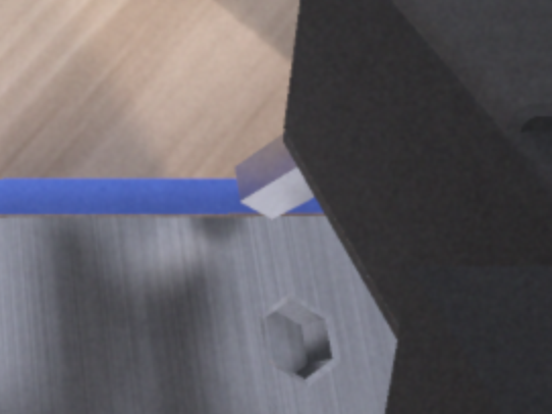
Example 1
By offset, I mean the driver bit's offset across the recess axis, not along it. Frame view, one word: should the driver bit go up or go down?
down
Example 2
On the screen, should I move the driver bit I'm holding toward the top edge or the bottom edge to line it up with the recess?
bottom
